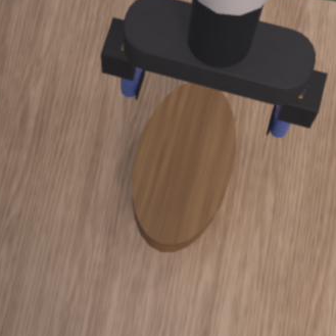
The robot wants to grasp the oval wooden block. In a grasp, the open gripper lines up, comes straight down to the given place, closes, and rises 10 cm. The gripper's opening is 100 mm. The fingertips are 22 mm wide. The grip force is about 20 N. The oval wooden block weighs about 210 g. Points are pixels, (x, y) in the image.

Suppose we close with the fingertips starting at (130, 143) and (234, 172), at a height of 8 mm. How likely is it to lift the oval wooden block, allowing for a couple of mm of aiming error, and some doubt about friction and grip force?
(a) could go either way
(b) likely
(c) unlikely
b
